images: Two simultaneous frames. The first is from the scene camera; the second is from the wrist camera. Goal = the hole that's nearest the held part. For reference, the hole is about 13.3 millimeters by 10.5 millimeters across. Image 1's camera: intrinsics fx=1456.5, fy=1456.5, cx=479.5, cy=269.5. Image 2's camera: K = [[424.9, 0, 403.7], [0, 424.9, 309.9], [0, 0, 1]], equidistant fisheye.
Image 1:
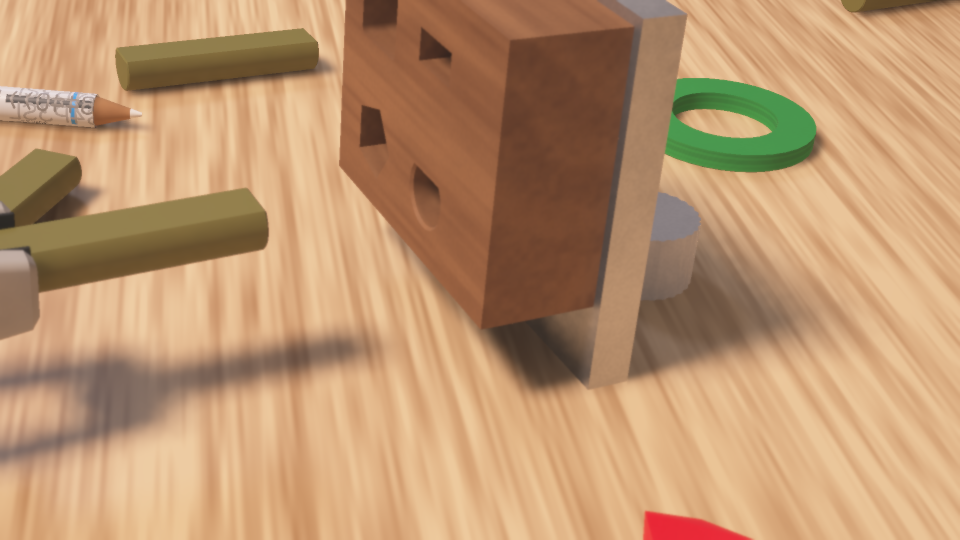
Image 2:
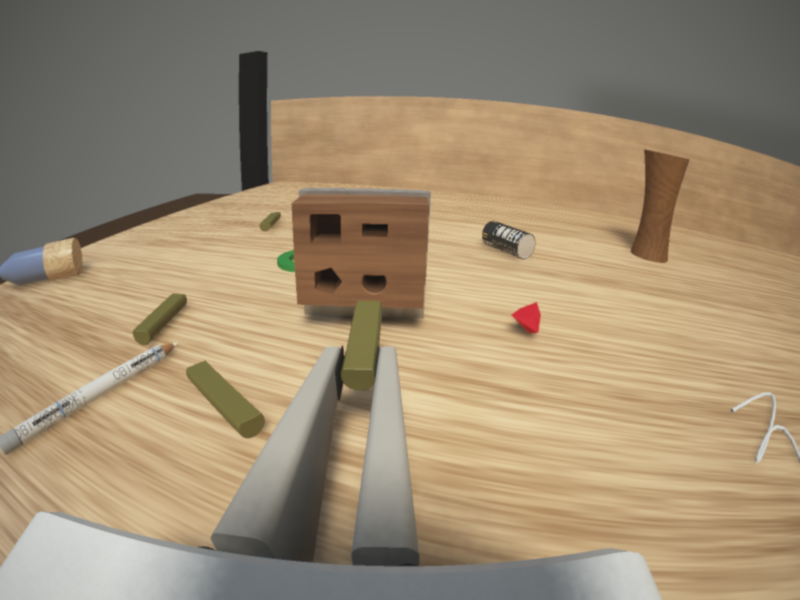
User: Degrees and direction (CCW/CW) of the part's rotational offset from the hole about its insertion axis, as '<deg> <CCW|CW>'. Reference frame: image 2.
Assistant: 2 CCW

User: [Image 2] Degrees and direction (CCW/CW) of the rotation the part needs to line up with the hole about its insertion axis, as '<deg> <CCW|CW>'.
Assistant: 2 CW

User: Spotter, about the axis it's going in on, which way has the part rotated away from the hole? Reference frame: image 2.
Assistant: Counterclockwise

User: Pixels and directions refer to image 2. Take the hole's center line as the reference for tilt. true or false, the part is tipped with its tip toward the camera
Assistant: true

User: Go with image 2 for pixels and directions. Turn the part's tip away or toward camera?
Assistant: away

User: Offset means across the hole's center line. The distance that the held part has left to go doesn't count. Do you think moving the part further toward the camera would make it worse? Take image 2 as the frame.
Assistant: Yes

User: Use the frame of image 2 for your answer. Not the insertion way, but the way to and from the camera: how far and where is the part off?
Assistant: 0.9 mm too close to the camera

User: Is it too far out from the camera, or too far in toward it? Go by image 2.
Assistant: Too far in toward the camera, 0.9 mm.
